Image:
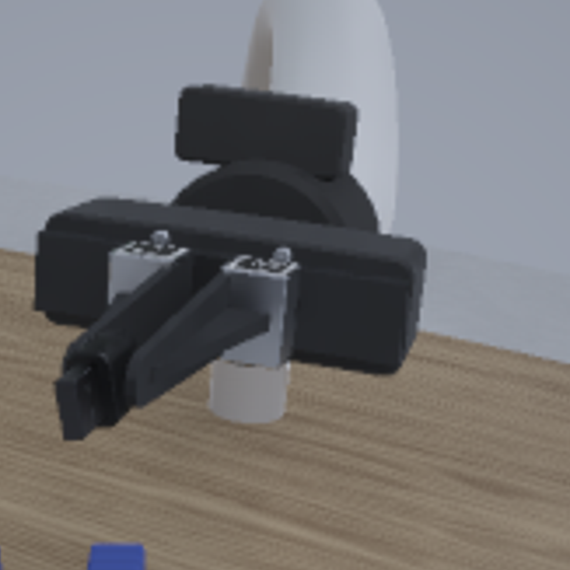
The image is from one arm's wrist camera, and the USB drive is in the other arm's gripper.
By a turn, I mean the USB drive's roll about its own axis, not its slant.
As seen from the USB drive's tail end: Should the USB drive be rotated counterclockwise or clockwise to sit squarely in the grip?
counterclockwise
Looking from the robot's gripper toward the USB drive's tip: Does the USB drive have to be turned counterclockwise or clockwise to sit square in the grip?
counterclockwise
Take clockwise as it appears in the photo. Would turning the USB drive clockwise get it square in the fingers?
yes
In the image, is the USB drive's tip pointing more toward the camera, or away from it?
toward
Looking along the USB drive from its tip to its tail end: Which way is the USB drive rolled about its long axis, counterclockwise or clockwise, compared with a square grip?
counterclockwise
